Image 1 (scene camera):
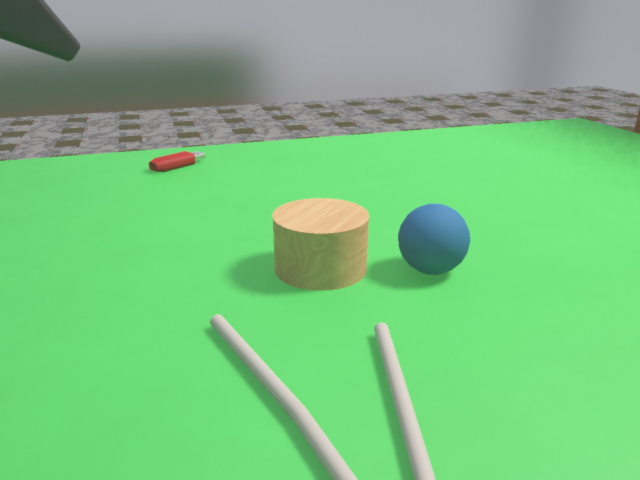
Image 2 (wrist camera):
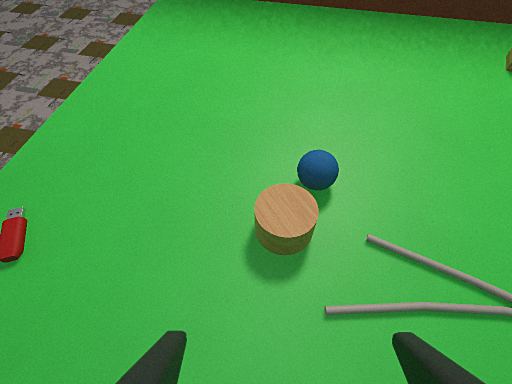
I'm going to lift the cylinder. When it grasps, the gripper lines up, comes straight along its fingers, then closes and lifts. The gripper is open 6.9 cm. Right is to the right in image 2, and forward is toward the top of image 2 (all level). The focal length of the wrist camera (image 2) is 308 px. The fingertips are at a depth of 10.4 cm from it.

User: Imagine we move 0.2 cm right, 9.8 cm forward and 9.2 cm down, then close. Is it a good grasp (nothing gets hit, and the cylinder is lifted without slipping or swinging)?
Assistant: Yes.

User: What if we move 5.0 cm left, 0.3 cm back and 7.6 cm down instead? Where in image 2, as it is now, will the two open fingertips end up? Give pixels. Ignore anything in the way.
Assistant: [120, 371] and [249, 373]

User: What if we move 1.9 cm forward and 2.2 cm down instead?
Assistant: [201, 300] and [362, 301]
